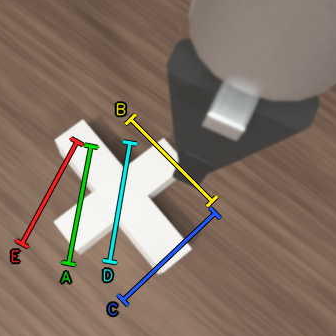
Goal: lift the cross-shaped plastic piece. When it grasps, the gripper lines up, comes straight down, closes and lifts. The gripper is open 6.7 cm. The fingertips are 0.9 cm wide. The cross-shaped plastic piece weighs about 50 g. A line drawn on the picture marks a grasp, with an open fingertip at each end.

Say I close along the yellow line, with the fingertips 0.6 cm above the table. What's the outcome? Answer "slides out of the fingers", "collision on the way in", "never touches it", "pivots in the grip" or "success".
success
